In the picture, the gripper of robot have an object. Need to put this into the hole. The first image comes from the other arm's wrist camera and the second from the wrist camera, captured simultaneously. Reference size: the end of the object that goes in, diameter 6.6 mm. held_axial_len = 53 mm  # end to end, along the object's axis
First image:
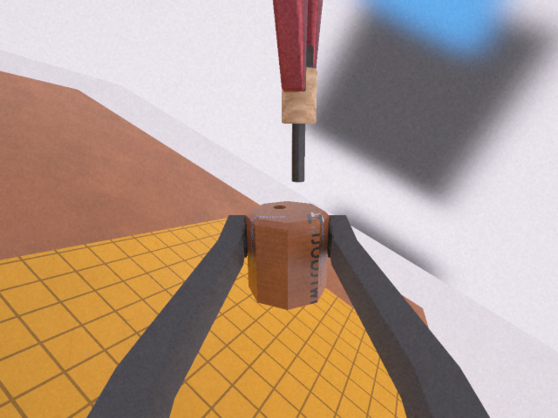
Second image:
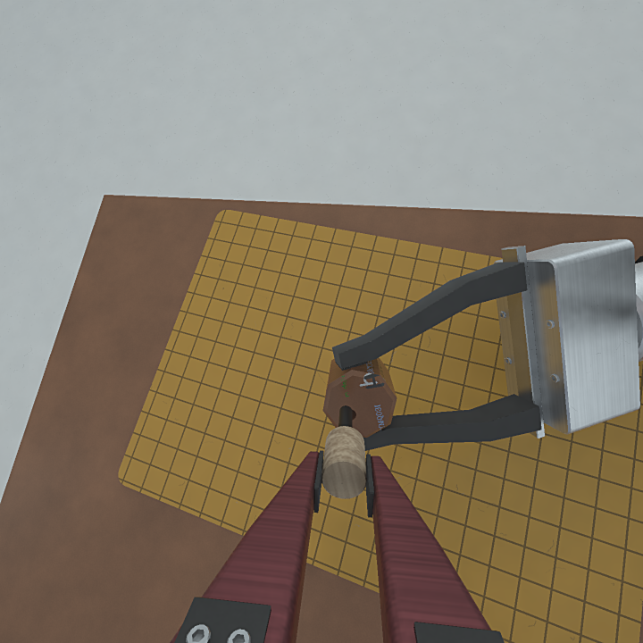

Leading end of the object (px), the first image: (298, 181)
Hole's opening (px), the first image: (279, 207)
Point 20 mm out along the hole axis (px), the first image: (279, 169)
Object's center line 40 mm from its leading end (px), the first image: (298, 98)
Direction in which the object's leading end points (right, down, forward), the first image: [0.00, 0.96, 0.28]
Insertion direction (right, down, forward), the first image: [0.00, 0.96, 0.28]
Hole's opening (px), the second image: (350, 414)
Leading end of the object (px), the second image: (345, 411)
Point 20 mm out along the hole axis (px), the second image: (350, 434)
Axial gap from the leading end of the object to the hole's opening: 14.0 mm
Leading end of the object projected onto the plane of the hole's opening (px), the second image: (346, 399)
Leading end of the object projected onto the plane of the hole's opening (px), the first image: (297, 207)
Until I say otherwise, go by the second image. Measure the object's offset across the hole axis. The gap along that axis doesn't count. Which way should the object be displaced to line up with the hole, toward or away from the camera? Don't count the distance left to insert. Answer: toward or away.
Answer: away
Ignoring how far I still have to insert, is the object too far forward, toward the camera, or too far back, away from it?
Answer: It's too far forward.
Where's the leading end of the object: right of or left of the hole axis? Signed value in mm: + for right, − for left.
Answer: -2.3
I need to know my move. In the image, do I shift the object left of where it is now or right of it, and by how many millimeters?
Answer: Right of it, 2.3 mm
